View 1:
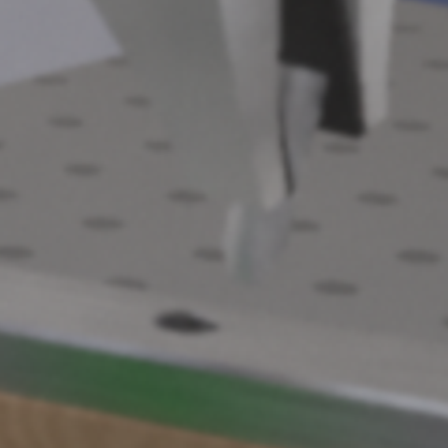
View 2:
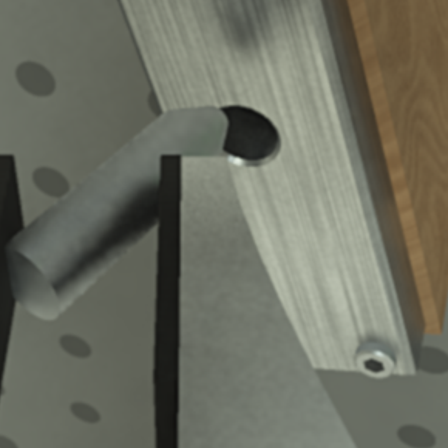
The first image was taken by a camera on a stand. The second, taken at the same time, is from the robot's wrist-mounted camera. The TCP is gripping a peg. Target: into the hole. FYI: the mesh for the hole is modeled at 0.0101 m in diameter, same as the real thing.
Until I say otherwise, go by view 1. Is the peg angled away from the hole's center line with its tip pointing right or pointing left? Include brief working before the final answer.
Tip at (243,286)
30 mm back along its center line: (288,102)
If it were straight, that would be at (251,102)
The difference has a component of 38.4 px right
At about 6.51 px/mm, that's 38.4 / 6.51 = 5.9 mm
Its back end leans asin(5.9 / 30) = 11° that way, so its tip points left
=> left
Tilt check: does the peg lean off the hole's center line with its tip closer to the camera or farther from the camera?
closer
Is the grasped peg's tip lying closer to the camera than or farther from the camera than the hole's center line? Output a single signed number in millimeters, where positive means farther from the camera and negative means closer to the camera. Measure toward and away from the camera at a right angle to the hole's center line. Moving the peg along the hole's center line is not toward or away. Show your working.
View 1: tip at (243,286), hole at (186,322)
View 2: tip at (215,118), hole at (242,136)
Let g be the gap along the axis, d the offset away from view 1's camera, and s the offset to the right in view 1
s ≈ 8.6 mm
In view 1 it looks 6.2 mm out along the axis: 0.95 g + 0.32 d = 6.2
In view 2 it looks -4.2 mm across the axis (right is positive): -0.6 d - 0.8 s = -4.2
Solving: g = 8.0 mm, d = -4.5 mm
=> -4.5
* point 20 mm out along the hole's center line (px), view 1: (191,202)
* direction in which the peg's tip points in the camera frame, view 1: [-0.24, 0.97, -0.01]
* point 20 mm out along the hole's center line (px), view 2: (199,234)
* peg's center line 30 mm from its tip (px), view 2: (59,255)
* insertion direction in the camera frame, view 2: [0.31, -0.58, 0.75]
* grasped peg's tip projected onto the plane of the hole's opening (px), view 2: (233,82)
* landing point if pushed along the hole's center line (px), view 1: (240,334)
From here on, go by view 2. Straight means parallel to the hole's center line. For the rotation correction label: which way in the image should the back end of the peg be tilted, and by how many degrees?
Right, 18°
